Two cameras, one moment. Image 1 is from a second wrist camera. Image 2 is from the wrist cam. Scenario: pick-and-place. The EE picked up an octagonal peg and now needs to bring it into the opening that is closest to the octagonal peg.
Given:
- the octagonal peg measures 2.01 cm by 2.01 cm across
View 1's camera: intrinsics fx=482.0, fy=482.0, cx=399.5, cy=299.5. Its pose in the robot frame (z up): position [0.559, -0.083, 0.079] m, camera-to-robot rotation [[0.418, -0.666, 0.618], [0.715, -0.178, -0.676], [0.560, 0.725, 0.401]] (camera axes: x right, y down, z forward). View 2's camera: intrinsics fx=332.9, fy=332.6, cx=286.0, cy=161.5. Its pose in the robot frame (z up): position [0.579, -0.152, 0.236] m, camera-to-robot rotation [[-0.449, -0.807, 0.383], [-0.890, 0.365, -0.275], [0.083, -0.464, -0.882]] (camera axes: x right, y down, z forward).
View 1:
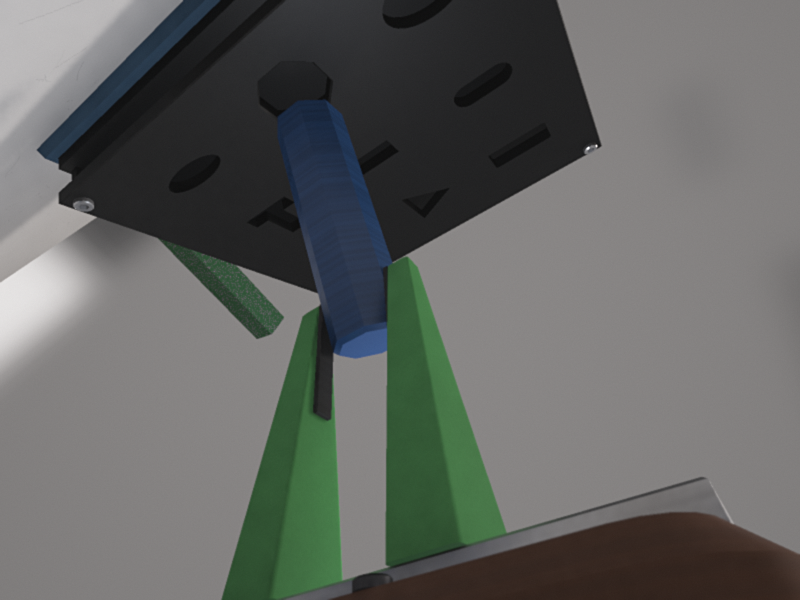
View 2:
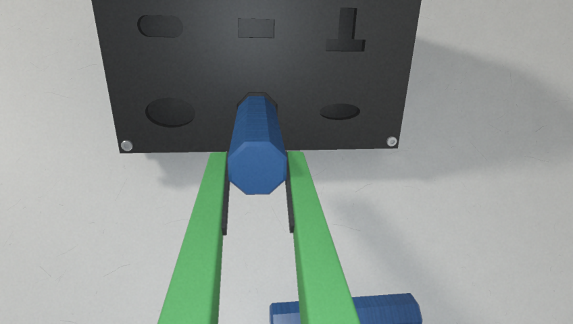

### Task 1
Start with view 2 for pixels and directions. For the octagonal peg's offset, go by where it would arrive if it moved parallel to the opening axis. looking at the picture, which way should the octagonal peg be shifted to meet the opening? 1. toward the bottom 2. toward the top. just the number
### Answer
1

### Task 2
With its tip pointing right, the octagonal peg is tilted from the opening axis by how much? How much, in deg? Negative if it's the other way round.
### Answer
1
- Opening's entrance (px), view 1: [295, 93]
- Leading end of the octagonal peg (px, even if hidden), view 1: [308, 123]
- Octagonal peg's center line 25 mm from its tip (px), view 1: [327, 184]
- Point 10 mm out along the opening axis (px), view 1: [301, 116]
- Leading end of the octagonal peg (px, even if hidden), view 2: [256, 113]
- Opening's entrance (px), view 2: [257, 112]
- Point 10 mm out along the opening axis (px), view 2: [257, 116]
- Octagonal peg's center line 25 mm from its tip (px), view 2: [256, 126]
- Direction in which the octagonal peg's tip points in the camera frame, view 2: [-0.09, -0.39, 0.92]
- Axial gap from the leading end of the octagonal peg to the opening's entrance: 12 mm
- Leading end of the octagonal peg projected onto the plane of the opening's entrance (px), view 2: [256, 108]
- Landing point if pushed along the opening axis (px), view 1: [301, 96]

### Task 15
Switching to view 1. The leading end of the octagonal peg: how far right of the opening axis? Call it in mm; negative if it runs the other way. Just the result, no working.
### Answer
2

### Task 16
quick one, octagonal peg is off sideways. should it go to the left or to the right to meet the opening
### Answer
to the left
